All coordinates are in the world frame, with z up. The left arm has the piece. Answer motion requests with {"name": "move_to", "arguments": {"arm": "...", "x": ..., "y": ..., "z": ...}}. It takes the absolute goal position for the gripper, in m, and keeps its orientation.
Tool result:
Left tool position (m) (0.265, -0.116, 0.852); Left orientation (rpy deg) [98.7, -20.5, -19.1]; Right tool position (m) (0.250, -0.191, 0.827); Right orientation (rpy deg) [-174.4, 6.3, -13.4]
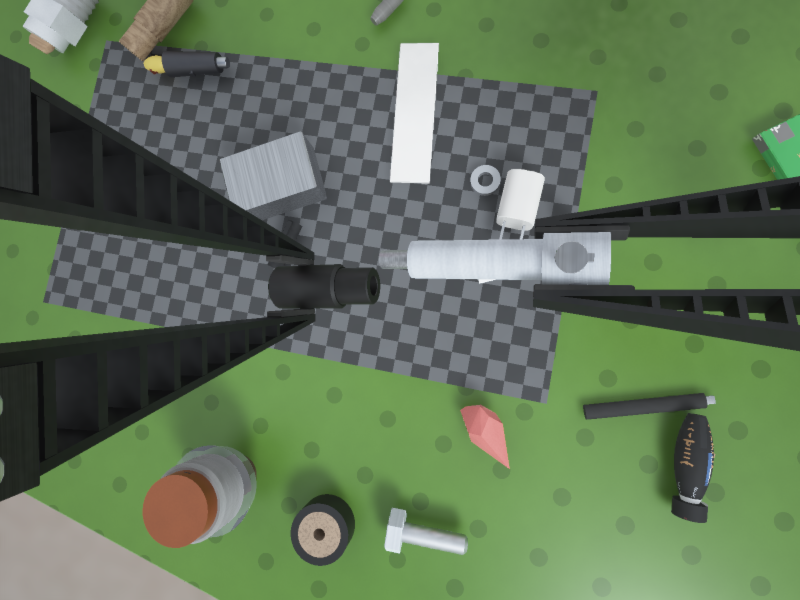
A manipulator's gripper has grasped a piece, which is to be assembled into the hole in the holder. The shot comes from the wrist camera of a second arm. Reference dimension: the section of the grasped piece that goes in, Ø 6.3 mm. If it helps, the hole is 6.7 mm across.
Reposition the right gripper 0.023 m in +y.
{"name": "move_to", "arguments": {"arm": "right", "x": 0.250, "y": -0.168, "z": 0.827}}
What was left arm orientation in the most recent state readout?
[98.7, -20.5, -19.1]
